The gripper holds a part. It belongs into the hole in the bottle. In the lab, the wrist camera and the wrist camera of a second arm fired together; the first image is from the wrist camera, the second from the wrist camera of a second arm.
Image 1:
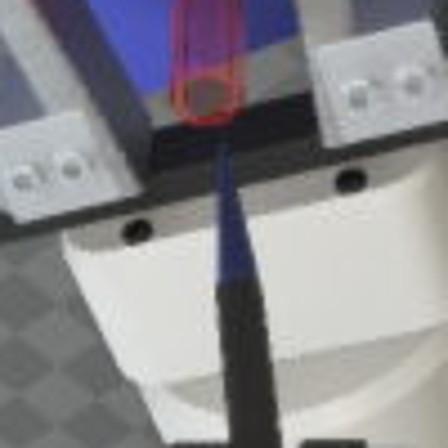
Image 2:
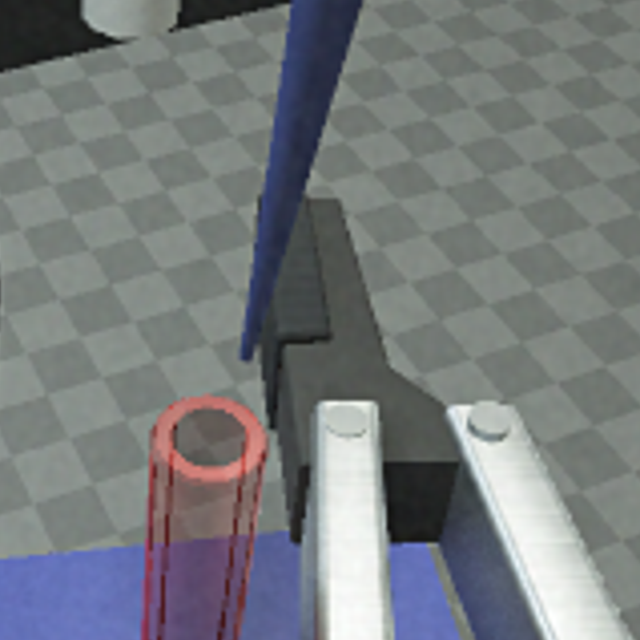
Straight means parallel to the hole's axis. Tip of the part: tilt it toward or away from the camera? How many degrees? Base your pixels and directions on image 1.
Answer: Toward, 10°
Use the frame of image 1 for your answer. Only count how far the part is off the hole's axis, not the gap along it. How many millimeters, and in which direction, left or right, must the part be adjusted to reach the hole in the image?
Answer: 2 mm, left
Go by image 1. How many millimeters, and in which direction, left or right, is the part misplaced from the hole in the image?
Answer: 2 mm, right
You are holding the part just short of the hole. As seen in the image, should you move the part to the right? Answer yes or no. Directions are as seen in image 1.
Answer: No
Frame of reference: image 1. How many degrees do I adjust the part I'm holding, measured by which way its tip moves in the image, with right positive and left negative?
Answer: 3°
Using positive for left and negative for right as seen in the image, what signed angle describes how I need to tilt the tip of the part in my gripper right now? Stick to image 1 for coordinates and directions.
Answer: -3°
